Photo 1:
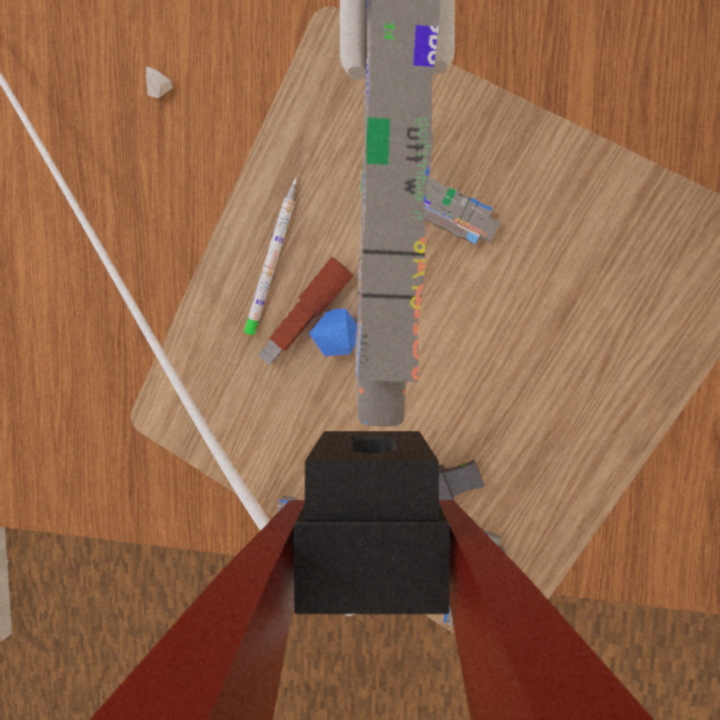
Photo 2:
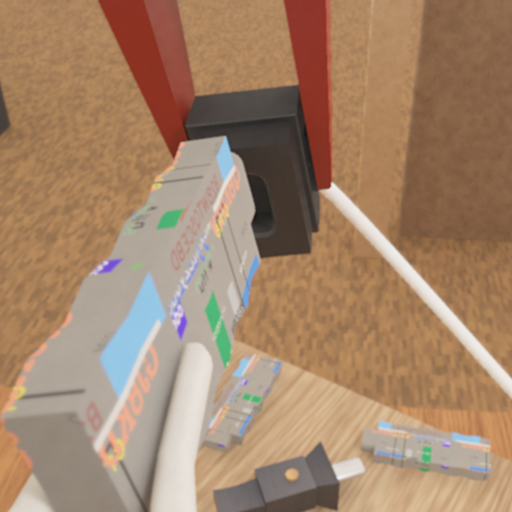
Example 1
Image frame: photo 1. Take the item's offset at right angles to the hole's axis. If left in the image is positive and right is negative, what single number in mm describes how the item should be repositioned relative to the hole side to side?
+1 mm
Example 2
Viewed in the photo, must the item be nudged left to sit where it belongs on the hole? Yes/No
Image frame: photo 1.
Yes
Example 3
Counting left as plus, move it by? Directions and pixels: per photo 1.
1 mm
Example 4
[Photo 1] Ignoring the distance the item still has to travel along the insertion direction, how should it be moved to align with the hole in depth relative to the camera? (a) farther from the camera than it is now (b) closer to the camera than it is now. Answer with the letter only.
a
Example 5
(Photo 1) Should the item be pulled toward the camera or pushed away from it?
pushed
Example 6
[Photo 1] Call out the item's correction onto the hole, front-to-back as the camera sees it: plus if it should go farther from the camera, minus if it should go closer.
+11 mm
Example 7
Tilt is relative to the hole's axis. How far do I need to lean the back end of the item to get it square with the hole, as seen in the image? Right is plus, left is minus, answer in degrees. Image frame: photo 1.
-2°
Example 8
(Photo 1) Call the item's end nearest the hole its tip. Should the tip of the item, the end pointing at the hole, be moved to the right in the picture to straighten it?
Yes
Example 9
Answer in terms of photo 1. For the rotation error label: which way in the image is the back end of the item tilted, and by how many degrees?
Right, 2°
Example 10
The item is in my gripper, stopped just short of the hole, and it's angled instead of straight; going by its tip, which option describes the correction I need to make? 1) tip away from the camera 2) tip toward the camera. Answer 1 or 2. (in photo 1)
2
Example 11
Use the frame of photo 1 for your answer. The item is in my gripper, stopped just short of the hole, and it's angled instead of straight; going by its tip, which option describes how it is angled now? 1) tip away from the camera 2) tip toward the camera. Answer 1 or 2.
1
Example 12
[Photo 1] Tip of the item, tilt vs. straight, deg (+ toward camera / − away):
-9°
